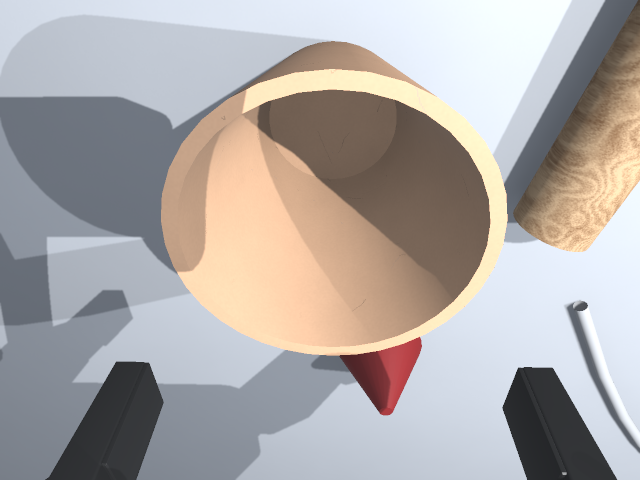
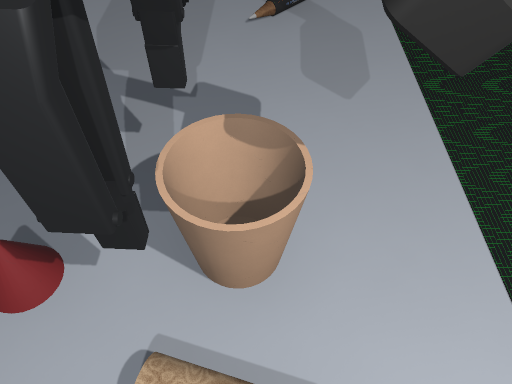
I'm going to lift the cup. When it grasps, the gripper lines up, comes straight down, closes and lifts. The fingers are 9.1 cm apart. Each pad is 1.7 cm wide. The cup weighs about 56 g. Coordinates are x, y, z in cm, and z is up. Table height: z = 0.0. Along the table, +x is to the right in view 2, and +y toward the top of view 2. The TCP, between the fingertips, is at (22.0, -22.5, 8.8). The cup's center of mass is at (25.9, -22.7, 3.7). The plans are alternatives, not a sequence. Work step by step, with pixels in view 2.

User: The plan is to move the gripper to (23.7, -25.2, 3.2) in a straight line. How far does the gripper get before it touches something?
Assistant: Path of the gripper's tip: (152, 148) to (196, 260)
Height above the table: 8.8 cm to 3.2 cm
After 3.4 cm, a finger hits the cup at (201, 120).
Answer: About 3.4 cm

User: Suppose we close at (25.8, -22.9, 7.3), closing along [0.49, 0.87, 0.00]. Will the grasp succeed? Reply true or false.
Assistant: Open fingertips: (179, 246) and (276, 122)
Their height above the table: 7.3 cm
Way in: clear.
The fingers overlap it by 0.6 cm from their tips.
Width at the pads: 7.5 cm
Once gripped, the pads press on it head-on.
Weight: about 56 g
Center of mass: (237, 215), 0.4 cm horizontally from the middle of where it's gripped
The pads can hold that.
Answer: true

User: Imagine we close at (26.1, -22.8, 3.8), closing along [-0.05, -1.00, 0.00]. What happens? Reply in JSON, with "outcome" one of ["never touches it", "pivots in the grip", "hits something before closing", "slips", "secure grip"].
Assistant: Open fingertips: (233, 291) and (246, 156)
Their height above the table: 3.8 cm
Way in: clear.
The fingers overlap it by 4.1 cm from their tips.
Width at the pads: 7.2 cm
Once gripped, the pads press on it head-on.
Weight: about 56 g
Center of mass: (237, 215), 0.2 cm horizontally from the middle of where it's gripped
The pads can hold that.
Answer: {"outcome": "secure grip"}

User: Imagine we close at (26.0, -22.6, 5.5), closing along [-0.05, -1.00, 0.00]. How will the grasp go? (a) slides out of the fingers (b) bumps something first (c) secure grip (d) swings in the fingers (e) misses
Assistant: Open fingertips: (231, 272) and (244, 135)
Their height above the table: 5.5 cm
Way in: clear.
The fingers overlap it by 2.4 cm from their tips.
Width at the pads: 7.4 cm
Once gripped, the pads press on it head-on.
Weight: about 56 g
Center of mass: (237, 215), 0.1 cm horizontally from the middle of where it's gripped
The pads can hold that.
Answer: c
